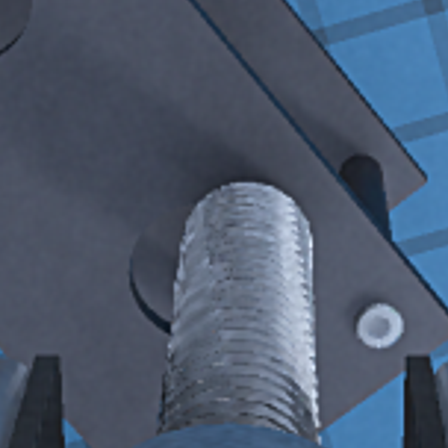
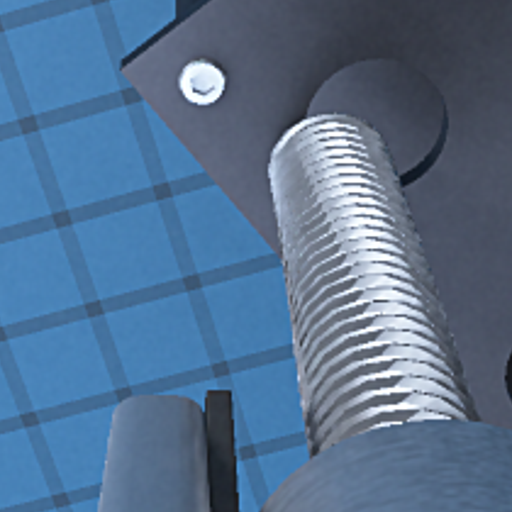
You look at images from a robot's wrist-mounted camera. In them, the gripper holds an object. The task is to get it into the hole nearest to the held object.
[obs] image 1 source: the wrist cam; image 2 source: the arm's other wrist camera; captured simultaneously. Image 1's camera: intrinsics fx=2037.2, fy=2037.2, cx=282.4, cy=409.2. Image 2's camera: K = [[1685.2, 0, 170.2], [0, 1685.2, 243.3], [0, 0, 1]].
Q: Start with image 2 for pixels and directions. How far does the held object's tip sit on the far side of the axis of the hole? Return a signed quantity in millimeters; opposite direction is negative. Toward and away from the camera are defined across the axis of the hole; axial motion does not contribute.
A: 2.3

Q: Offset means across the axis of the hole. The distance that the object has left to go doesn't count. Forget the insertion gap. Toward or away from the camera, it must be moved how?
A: Toward the camera

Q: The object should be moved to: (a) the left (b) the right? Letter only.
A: b

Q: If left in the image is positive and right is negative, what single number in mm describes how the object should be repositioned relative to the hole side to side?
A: -5.2 mm
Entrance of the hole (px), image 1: (201, 274)
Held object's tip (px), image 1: (247, 240)
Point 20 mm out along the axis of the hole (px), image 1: (192, 355)
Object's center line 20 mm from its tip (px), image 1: (243, 319)
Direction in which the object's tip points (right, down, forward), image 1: [0.00, -0.40, 0.92]
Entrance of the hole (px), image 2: (376, 127)
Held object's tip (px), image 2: (330, 168)
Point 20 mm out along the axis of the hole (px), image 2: (403, 210)
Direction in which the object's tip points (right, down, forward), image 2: [0.00, -0.41, 0.91]
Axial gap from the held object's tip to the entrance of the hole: 1.1 mm
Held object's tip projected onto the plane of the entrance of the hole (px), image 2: (329, 163)
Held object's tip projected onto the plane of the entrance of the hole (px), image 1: (247, 236)
